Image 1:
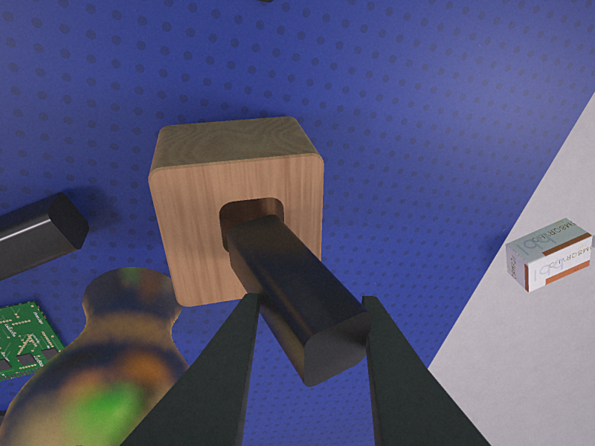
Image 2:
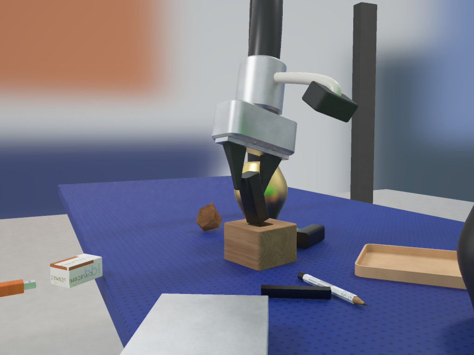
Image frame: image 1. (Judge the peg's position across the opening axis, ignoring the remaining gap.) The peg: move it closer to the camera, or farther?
Closer

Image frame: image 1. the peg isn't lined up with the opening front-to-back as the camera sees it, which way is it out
back, away from the camera

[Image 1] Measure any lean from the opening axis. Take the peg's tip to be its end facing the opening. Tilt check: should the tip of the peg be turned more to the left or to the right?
right

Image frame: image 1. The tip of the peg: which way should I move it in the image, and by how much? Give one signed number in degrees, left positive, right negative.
-16.3°

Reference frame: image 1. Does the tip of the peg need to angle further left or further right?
Further right
